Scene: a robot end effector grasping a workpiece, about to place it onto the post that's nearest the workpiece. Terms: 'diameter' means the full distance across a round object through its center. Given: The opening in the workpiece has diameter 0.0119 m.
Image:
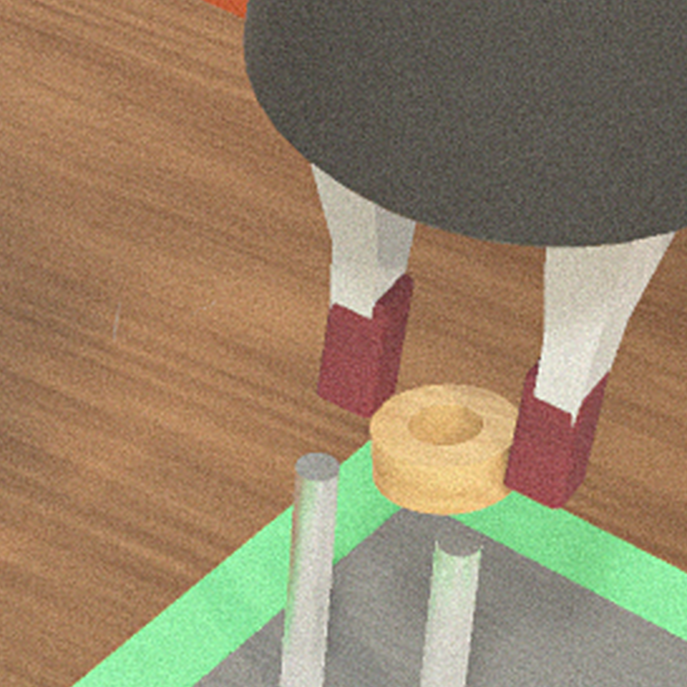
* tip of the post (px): (458, 541)
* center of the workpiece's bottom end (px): (447, 472)
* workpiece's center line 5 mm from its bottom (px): (446, 447)
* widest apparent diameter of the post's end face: 46 px
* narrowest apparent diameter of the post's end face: 30 px
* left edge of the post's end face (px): (436, 539)
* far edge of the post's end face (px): (460, 526)
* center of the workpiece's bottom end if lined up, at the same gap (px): (469, 450)
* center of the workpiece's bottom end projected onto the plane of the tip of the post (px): (437, 564)
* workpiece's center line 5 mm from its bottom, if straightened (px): (449, 449)

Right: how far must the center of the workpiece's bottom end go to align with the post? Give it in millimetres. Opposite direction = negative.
3.1

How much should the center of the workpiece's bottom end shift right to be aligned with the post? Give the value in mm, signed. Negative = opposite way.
3.1

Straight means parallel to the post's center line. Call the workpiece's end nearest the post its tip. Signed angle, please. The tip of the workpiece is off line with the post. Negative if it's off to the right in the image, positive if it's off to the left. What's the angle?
-6.7°

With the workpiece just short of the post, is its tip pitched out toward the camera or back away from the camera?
Out toward the camera

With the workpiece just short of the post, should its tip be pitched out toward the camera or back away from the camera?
Back away from the camera

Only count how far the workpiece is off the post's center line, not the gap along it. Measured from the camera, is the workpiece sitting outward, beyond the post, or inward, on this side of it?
Inward

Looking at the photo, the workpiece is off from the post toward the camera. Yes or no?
Yes
